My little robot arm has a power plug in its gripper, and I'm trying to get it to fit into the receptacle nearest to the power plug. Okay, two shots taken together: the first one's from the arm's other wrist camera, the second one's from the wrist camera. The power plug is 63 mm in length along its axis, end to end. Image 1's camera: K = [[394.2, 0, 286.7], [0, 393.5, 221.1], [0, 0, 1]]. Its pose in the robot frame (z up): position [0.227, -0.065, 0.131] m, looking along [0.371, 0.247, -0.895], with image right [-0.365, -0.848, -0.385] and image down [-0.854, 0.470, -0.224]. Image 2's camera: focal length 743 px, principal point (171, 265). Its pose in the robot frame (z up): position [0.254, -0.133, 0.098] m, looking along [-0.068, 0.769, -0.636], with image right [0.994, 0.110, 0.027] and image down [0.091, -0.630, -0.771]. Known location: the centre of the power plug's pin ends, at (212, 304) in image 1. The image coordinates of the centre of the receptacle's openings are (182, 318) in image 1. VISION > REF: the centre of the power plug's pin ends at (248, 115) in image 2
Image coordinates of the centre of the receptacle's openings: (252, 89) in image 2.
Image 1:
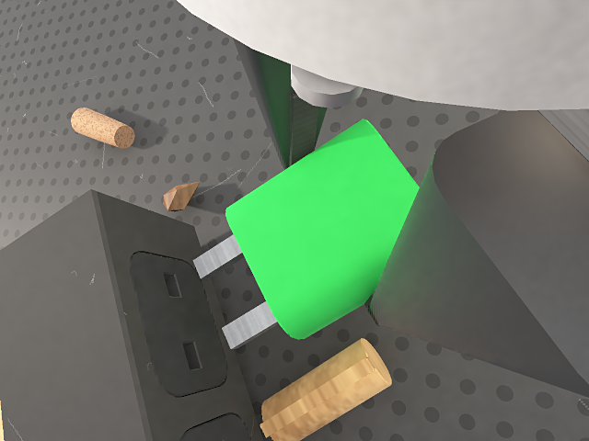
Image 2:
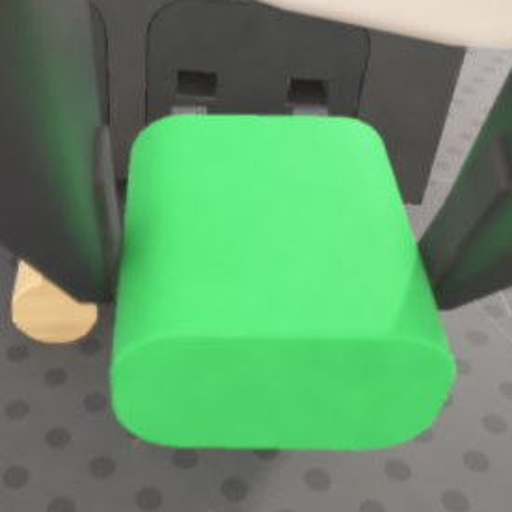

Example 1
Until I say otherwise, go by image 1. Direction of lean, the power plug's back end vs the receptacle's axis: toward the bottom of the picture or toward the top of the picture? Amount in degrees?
4° up
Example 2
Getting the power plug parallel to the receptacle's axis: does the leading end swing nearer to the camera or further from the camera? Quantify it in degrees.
6° further
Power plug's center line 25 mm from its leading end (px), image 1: (285, 259)
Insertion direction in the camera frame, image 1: [-0.85, 0.47, 0.25]
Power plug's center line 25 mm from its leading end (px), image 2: (257, 201)
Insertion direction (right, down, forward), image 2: [0.11, -0.63, 0.77]
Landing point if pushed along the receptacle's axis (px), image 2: (250, 88)
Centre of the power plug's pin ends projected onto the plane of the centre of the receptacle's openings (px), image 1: (182, 319)
